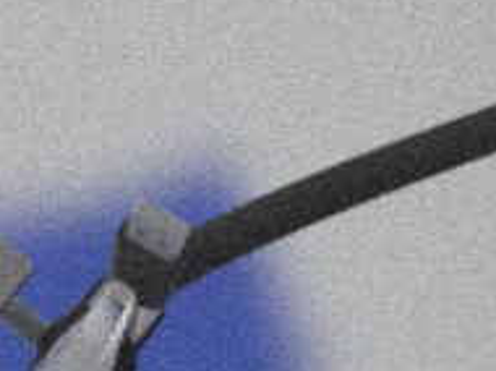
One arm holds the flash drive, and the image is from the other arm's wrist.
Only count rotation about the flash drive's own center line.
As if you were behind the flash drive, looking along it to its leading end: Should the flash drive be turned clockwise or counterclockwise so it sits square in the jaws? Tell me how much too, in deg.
counterclockwise, 5 degrees
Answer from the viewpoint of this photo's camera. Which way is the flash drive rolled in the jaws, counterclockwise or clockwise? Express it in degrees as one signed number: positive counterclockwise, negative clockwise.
5
